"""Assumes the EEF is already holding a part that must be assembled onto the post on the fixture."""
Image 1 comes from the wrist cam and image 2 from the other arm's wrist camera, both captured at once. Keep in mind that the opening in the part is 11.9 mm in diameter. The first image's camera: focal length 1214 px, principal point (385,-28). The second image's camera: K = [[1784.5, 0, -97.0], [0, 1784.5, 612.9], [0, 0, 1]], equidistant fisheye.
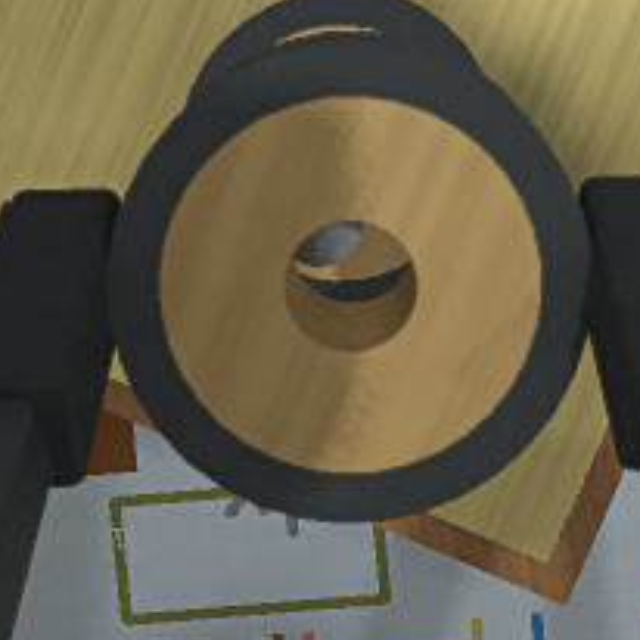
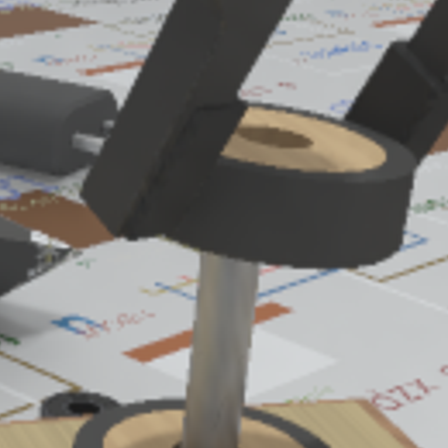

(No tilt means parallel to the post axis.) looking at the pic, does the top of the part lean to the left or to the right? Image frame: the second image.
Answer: right
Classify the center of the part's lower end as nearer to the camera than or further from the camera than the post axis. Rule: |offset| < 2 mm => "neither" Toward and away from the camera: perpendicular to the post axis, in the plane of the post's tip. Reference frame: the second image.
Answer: neither
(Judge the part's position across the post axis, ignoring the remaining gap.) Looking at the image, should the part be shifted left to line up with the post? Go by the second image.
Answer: Yes
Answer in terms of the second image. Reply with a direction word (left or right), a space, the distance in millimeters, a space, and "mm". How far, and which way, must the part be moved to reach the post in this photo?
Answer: left 3.9 mm
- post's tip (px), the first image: (317,221)
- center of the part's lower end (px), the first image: (352,244)
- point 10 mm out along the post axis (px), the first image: (308,247)
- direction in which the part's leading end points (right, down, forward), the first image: [-0.02, -0.05, 1.00]
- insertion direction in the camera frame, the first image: [0.02, -0.03, 1.00]
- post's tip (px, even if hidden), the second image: (234,227)
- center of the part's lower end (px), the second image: (260,221)
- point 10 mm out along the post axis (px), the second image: (240,164)
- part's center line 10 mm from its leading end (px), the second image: (270,158)
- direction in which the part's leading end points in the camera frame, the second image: [-0.07, 0.86, 0.51]
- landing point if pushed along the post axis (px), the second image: (260,228)
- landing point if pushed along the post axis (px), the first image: (353,242)
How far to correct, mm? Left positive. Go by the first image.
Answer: 3.6 mm
